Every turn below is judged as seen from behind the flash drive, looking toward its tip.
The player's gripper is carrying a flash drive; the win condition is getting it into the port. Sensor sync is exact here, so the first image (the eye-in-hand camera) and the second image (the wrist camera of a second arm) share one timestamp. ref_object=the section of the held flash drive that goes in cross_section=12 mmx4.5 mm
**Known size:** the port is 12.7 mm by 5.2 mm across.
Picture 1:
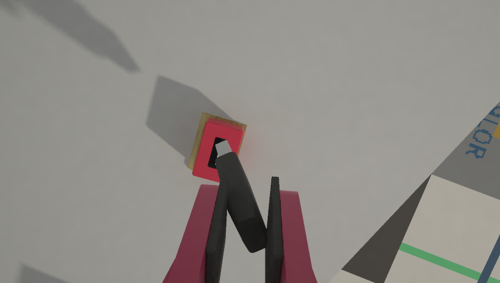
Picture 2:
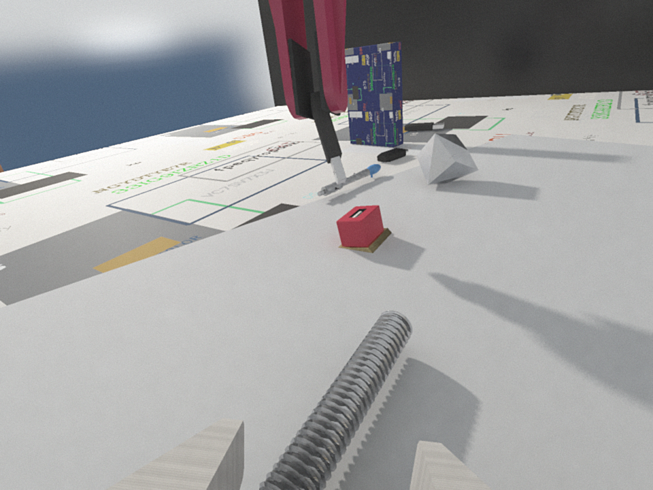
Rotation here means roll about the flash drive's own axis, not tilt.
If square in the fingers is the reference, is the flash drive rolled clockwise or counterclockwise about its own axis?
Counterclockwise
